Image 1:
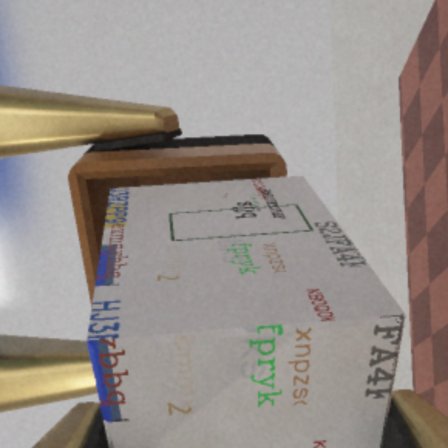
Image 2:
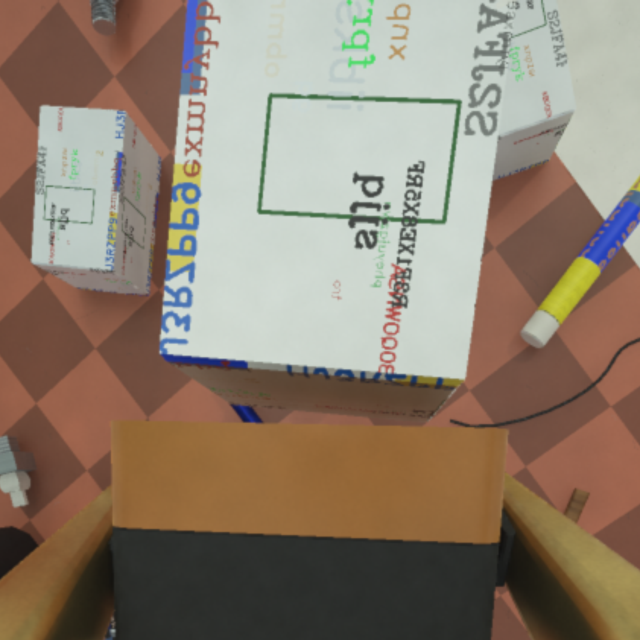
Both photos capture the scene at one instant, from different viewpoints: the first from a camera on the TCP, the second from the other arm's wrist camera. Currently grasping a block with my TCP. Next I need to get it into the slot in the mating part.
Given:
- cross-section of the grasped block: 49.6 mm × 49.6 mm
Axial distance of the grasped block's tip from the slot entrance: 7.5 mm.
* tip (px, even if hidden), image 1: (212, 274)
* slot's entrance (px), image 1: (185, 268)
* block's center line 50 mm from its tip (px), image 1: (231, 364)
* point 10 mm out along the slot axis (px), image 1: (185, 280)
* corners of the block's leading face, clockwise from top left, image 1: (114, 191), (298, 178), (292, 342), (139, 355)
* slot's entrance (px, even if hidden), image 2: (316, 433)
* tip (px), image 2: (319, 397)
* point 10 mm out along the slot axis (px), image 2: (318, 379)
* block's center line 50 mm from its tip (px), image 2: (348, 135)
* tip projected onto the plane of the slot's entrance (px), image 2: (318, 435)
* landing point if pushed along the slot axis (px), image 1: (211, 265)

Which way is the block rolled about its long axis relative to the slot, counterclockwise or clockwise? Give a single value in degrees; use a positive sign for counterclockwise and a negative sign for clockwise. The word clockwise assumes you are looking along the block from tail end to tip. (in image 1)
0

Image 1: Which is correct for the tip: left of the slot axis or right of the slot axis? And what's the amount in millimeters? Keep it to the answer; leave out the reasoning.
right, 8 mm

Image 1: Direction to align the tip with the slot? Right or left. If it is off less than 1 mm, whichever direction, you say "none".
left

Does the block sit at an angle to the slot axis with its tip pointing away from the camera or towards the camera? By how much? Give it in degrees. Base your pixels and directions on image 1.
towards, 4°

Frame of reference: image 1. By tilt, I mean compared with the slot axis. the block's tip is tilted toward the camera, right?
yes

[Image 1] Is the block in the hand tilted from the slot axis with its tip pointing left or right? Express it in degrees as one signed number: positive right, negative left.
-4
